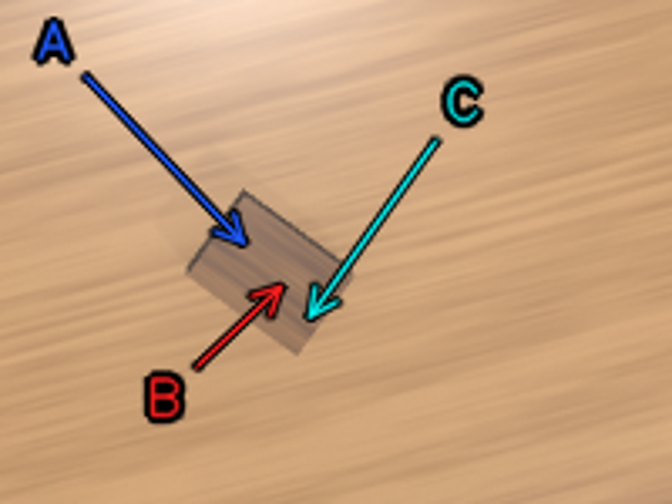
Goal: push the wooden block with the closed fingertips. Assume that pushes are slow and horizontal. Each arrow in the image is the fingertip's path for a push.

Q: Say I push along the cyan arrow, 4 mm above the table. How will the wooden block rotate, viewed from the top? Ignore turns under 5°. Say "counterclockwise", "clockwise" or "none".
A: clockwise
